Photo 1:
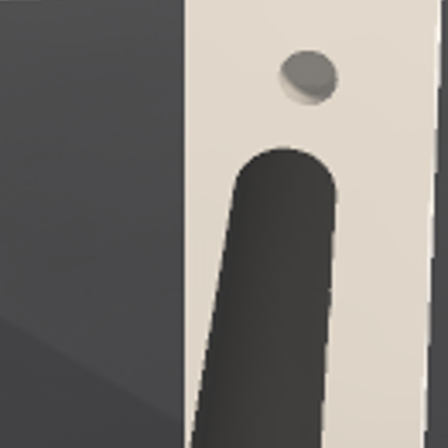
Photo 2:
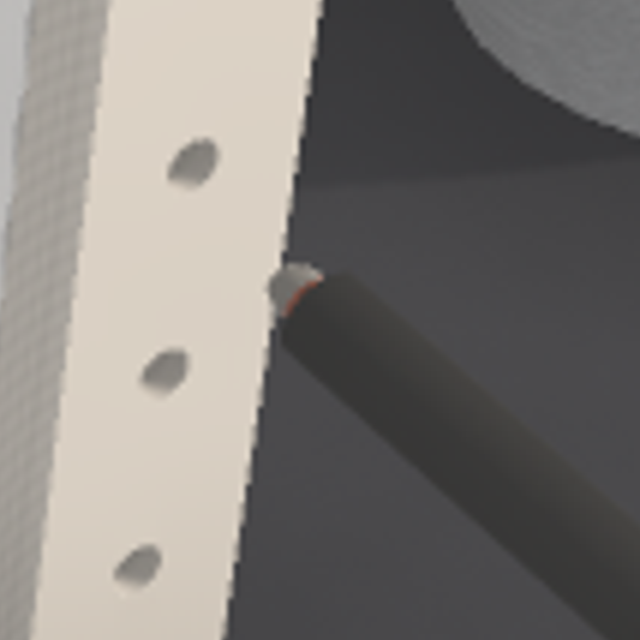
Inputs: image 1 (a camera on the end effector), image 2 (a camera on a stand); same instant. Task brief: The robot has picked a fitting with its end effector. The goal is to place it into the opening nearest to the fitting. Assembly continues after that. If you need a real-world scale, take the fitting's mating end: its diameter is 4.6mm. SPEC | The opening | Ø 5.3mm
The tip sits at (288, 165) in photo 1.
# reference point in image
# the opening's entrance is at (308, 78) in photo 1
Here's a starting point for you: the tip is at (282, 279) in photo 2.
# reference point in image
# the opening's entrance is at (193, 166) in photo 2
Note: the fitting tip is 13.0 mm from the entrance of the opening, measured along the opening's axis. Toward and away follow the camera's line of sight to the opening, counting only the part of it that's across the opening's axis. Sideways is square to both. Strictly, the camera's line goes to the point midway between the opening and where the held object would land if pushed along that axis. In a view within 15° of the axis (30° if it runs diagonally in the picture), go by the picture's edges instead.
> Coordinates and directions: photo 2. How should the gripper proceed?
Tilt the fitting's back end 3 degrees toward the top of the picture and 5 degrees nearer to the camera, pivoting on its tip. Shift the fitting 3 mm toward the top of the picture and 2 mm nearer to the camera. Then guide it straight in.
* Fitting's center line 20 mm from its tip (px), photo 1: (273, 292)
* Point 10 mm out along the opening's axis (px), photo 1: (300, 117)
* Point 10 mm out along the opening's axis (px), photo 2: (270, 226)
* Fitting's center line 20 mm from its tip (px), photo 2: (447, 426)
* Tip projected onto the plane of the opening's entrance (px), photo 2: (181, 200)
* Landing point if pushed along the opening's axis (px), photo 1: (298, 111)
